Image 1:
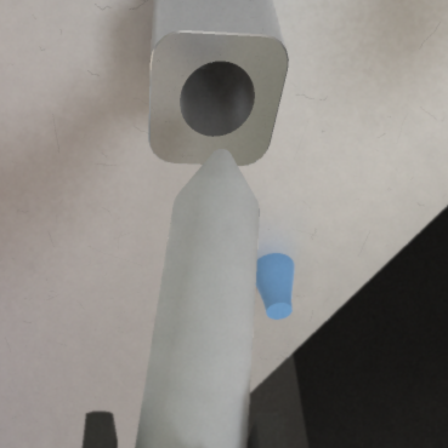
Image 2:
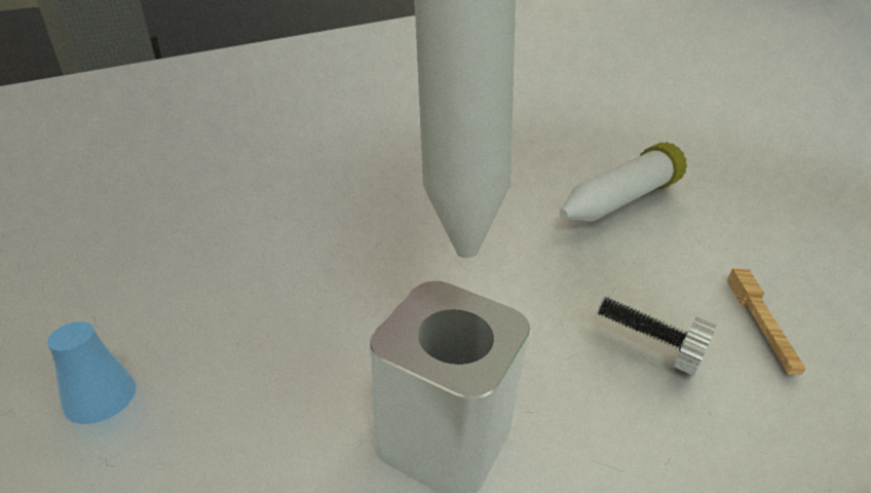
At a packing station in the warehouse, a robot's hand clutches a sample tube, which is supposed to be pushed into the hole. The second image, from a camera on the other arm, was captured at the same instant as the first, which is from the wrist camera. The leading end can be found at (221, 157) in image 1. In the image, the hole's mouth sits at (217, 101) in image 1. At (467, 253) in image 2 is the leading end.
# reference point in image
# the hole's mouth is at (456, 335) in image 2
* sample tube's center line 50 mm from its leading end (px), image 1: (209, 272)
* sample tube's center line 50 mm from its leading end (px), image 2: (465, 107)
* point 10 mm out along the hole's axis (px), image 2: (457, 316)
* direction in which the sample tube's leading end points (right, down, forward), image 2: [0.03, 0.90, 0.44]
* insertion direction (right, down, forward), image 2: [-0.05, 0.81, 0.58]
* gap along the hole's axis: 39.8 mm
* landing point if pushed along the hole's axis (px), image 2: (459, 335)
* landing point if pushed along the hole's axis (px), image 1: (215, 98)
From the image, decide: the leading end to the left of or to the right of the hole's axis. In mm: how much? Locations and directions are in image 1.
left, 0.3 mm
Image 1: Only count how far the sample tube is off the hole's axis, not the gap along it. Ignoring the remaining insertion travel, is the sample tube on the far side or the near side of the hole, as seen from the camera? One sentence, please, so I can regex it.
It is on the near side.
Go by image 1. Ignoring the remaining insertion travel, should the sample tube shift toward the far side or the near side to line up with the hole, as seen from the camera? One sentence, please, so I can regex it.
It should shift toward the far side.
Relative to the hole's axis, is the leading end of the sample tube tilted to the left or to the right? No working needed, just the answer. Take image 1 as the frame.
right
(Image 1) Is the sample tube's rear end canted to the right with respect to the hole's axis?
no
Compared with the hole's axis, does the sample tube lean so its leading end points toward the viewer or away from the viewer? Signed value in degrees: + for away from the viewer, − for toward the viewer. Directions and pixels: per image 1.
-7
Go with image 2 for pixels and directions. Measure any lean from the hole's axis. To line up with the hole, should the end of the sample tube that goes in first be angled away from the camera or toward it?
away
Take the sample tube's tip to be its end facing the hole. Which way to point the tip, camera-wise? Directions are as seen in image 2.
Away from the camera.
